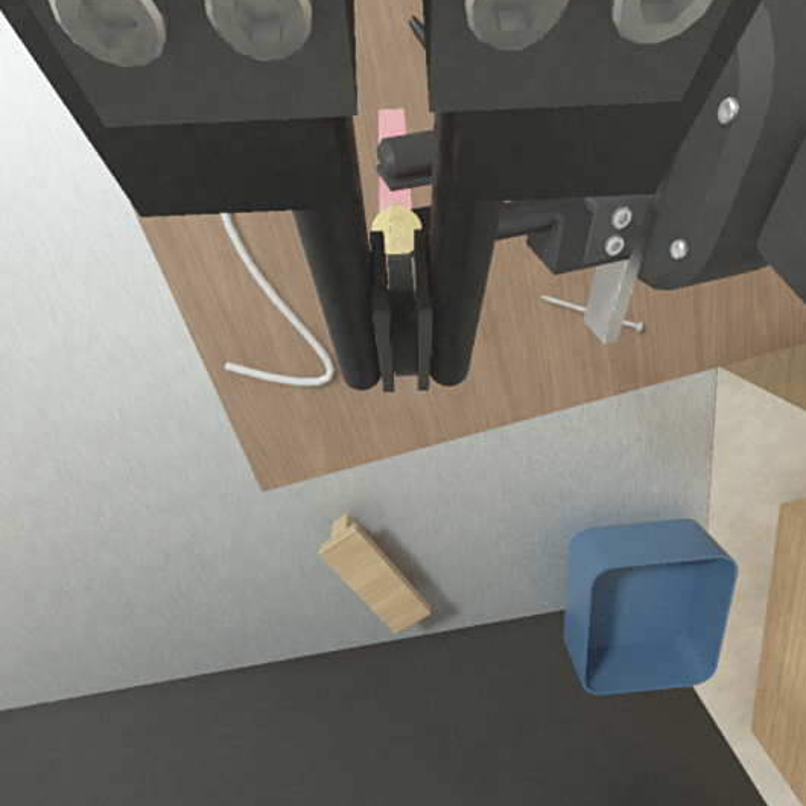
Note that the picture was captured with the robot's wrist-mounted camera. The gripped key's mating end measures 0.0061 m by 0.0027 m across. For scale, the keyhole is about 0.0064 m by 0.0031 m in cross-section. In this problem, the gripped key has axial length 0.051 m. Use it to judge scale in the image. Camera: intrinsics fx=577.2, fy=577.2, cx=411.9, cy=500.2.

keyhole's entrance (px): [396, 231]
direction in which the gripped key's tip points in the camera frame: [-0.04, -0.77, 0.64]

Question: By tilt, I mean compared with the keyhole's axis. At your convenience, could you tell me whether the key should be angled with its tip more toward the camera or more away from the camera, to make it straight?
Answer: Toward

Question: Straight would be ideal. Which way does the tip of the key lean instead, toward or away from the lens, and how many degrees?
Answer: Away from the lens, 2°
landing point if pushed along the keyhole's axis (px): [395, 183]
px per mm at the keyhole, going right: 4.1
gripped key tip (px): [396, 207]

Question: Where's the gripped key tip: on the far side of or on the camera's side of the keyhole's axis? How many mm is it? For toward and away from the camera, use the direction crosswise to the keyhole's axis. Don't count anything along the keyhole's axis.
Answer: camera's side, 11.2 mm

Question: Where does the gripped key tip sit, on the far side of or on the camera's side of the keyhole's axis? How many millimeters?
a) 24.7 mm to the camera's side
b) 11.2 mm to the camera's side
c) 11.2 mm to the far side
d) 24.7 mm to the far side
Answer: b
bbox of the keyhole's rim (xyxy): [389, 218, 403, 244]
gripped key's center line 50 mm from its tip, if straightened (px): [403, 358]
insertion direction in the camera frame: [-0.04, -0.79, 0.61]

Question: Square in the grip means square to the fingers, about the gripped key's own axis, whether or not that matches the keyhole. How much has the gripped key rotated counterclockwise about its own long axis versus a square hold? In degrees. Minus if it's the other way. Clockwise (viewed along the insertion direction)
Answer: 0
